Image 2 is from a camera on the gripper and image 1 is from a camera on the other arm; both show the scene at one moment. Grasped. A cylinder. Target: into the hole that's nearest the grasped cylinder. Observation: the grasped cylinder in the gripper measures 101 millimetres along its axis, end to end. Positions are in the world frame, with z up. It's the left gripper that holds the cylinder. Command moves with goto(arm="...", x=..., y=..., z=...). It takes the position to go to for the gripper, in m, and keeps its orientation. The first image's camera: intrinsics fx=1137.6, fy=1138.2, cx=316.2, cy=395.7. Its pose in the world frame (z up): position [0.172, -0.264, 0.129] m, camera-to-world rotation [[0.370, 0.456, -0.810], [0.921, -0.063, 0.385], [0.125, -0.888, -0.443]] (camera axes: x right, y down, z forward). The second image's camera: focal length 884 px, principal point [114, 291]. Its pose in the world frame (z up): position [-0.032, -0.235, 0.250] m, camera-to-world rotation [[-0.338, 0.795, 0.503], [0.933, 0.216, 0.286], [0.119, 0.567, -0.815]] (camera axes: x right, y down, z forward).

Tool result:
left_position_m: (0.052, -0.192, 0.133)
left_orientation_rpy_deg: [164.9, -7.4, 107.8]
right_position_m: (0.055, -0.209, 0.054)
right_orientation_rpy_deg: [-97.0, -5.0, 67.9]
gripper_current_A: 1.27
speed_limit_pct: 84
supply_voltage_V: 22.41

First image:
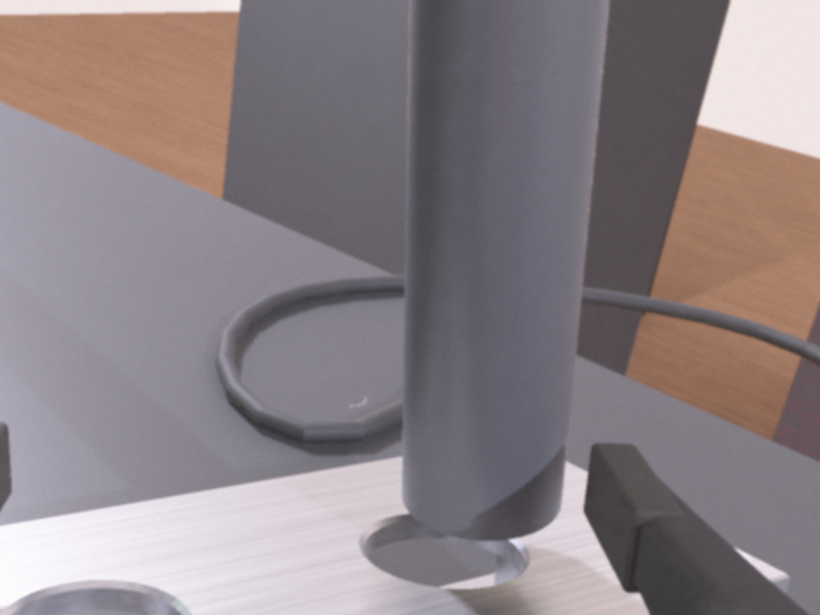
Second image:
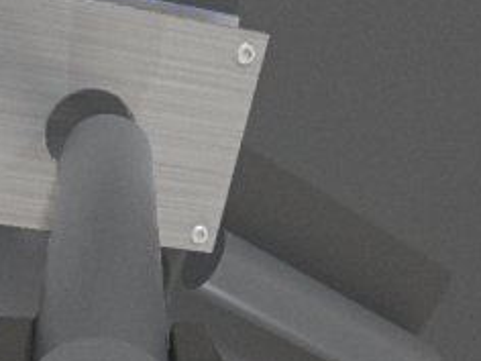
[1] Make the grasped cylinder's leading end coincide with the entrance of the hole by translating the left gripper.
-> goto(arm="left", x=0.051, y=-0.196, z=0.124)
